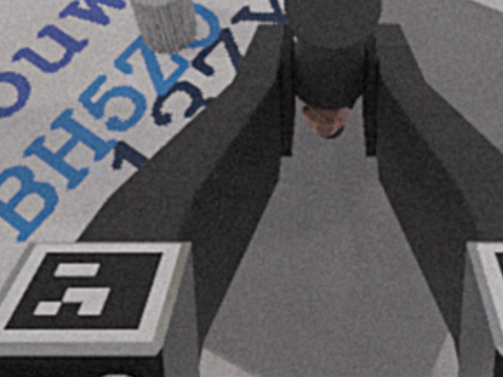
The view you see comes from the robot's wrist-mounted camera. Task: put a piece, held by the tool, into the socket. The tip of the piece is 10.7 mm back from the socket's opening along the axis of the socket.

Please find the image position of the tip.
(325, 123)

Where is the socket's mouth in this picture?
(329, 125)

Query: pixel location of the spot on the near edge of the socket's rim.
(329, 138)

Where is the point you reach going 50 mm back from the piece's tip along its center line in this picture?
(330, 32)

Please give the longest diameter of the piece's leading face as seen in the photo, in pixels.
28 px

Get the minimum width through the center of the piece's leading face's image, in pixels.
26 px

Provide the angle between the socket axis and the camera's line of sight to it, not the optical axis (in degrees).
28°

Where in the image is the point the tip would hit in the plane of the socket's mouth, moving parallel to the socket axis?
(325, 144)

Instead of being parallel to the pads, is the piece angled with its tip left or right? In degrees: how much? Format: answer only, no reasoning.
Left, 1°

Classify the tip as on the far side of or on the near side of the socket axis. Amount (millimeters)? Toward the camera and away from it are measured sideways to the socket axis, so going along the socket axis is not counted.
Near side, 5 mm

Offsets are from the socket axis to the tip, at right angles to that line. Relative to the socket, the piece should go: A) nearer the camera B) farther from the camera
B

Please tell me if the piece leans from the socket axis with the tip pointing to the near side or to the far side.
Far side

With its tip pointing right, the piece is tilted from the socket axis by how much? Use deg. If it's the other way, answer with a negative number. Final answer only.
-1

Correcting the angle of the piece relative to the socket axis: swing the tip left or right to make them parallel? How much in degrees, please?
Right, 1°

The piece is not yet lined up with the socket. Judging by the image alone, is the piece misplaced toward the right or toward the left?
Toward the left

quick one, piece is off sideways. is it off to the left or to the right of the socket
to the left

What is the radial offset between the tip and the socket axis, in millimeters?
5 mm
